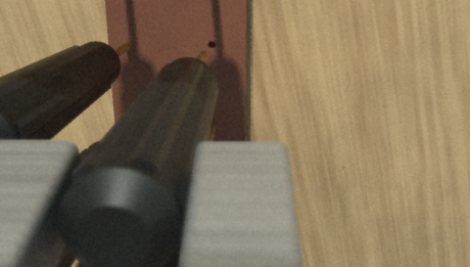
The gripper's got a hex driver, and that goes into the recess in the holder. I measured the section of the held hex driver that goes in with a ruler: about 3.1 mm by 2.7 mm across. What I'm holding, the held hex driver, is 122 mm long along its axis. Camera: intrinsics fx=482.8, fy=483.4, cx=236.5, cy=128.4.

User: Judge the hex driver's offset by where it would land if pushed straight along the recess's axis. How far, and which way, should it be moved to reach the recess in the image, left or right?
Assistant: 1.3 mm right

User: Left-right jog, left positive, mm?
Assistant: -1.3 mm

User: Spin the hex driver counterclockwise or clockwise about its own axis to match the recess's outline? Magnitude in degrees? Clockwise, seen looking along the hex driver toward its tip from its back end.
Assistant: Unclear from this view: somewhere between 20° clockwise and 11° counterclockwise. I'd look again from closer, or from another side.

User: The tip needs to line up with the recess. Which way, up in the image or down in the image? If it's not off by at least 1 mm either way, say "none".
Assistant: none
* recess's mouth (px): [211, 45]
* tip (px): [203, 54]
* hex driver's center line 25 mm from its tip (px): [197, 68]
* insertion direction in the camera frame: [0.02, -0.31, 0.95]
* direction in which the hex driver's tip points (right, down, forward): [0.02, -0.31, 0.95]
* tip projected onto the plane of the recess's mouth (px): [208, 45]
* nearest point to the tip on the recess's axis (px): [207, 54]
